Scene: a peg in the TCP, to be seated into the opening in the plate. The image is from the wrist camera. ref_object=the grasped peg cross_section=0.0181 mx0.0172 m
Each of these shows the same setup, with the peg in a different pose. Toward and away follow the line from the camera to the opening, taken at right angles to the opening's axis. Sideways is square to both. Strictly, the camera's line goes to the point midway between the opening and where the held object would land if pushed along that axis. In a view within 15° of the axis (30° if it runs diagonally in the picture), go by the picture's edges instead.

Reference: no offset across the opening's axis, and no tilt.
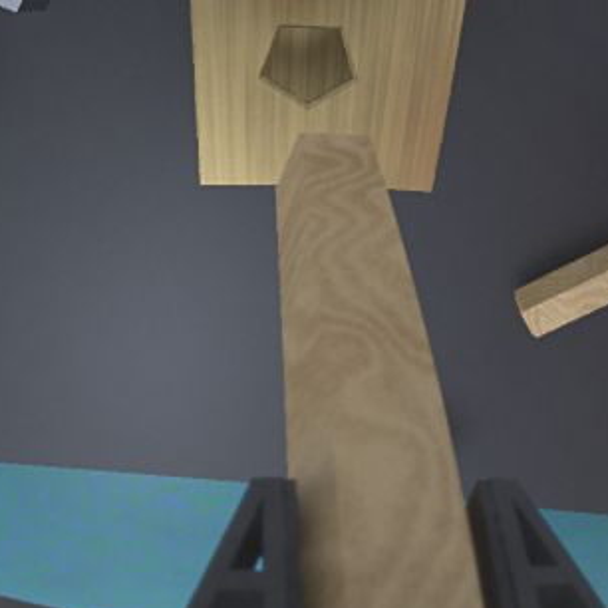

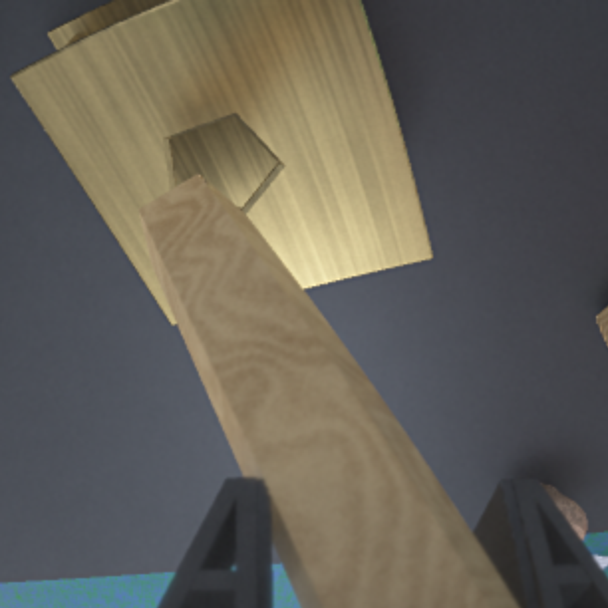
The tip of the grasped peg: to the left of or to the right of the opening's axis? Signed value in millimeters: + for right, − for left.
-4.1
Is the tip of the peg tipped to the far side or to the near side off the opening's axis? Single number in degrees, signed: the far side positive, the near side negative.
11
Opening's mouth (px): (219, 168)
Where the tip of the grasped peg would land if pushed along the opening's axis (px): (197, 173)

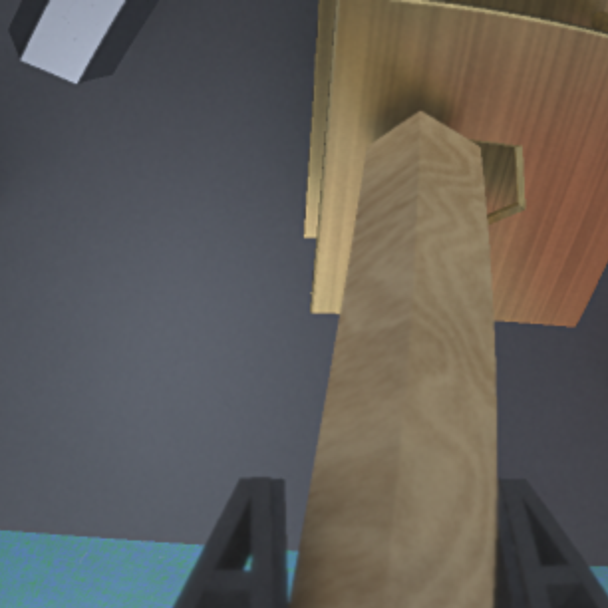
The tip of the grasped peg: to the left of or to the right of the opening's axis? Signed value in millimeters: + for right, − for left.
-5.7
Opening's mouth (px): (471, 186)
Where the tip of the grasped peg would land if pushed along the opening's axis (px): (419, 145)
